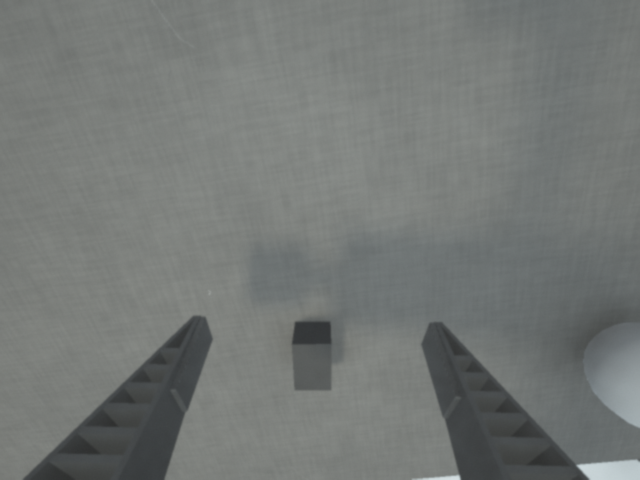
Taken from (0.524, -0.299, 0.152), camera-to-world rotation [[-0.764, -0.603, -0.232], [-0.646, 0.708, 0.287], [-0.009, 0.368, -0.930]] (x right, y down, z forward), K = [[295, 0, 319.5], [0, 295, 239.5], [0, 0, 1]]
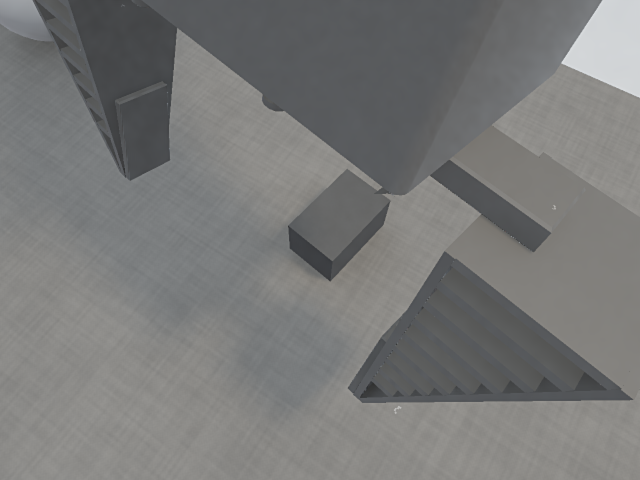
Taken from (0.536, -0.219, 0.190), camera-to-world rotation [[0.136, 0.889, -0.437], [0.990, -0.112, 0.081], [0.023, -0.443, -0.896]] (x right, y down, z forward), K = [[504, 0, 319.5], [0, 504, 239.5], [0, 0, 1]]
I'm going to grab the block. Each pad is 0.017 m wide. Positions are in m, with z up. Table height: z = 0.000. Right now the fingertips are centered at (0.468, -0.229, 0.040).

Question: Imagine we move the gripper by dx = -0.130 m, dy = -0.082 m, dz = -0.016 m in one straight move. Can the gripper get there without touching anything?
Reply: No
